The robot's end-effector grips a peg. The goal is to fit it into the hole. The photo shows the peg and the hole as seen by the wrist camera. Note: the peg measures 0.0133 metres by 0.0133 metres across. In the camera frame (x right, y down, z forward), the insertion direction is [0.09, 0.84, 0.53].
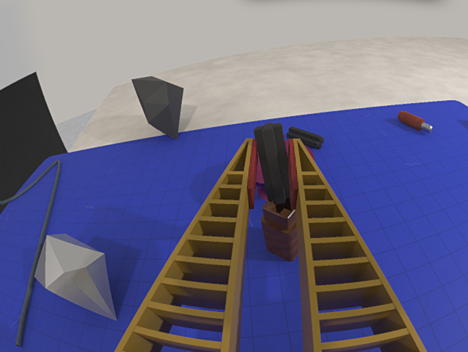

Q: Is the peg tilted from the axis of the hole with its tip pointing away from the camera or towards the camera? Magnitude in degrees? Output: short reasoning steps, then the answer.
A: If it were straight, the peg would be seen about 46° from end-on
It's seen about 61° from end-on
Its back end leans 61 - 46 = 15° away from the camera, so its tip points towards the camera
Answer: 15° towards
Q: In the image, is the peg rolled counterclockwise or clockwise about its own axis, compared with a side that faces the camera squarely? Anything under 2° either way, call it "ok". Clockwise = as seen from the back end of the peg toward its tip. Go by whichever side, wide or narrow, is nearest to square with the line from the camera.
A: Clockwise
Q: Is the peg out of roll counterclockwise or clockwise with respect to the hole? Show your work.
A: Across its tip, its midline runs from (270, 199) to (292, 196)
Matched to the hole, that would run from (272, 196) to (290, 200)
So it's rolled about 35° counterclockwise
Answer: Counterclockwise
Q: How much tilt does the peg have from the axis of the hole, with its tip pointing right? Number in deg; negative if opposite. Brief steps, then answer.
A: Tip at (281, 198)
30 mm back along its center line: (270, 143)
If it were straight, that would be at (276, 149)
The difference has a component of 4.7 px left
At about 2.16 px/mm, that's 4.7 / 2.16 = 2.2 mm
Its back end leans asin(2.2 / 30) = 4° that way, so its tip points right
Answer: 4
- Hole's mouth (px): (282, 203)
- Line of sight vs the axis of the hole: 45°
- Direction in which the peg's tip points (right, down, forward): [0.17, 0.94, 0.28]
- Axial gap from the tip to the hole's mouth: 4.2 mm
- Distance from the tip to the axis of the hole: 0.8 mm
